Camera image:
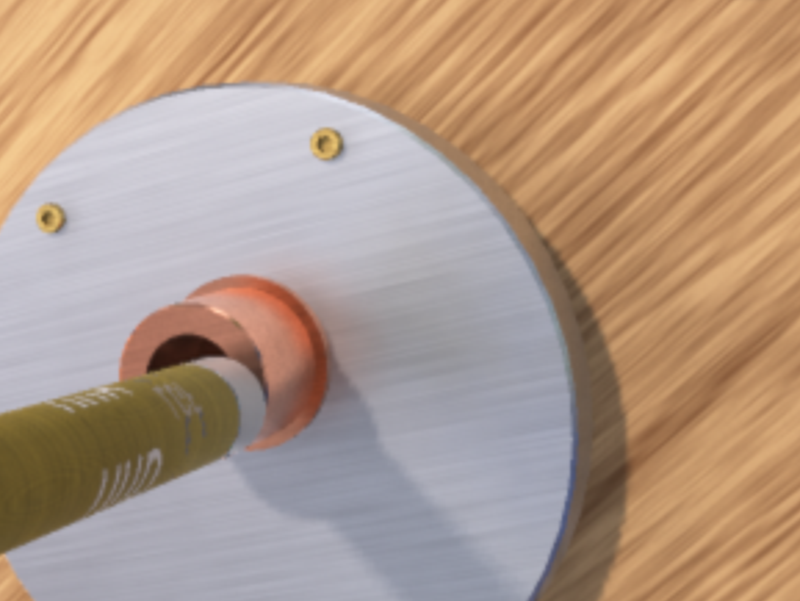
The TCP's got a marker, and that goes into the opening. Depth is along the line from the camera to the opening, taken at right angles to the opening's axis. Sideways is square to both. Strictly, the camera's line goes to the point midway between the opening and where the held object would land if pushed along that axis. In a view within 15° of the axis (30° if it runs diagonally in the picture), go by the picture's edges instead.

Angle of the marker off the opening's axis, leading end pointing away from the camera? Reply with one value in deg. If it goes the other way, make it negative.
6
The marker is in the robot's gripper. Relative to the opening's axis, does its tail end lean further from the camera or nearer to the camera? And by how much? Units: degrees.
6° nearer
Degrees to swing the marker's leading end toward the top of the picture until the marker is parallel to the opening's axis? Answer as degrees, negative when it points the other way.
1
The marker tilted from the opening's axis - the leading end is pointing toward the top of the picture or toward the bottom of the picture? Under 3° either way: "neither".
neither
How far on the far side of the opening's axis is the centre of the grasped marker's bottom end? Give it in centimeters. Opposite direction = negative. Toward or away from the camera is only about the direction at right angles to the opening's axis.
-0.36
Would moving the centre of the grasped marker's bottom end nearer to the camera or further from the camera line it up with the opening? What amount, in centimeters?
0.36 cm further
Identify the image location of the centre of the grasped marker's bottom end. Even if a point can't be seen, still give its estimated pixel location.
(220, 405)
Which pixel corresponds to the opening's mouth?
(191, 383)
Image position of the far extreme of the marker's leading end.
(183, 420)
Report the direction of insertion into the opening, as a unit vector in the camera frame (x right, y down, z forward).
[0.46, -0.07, 0.89]
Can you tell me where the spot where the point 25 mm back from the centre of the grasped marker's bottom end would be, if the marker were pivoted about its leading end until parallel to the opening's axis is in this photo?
(152, 434)
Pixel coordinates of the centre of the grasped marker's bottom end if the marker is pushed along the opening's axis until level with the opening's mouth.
(222, 404)
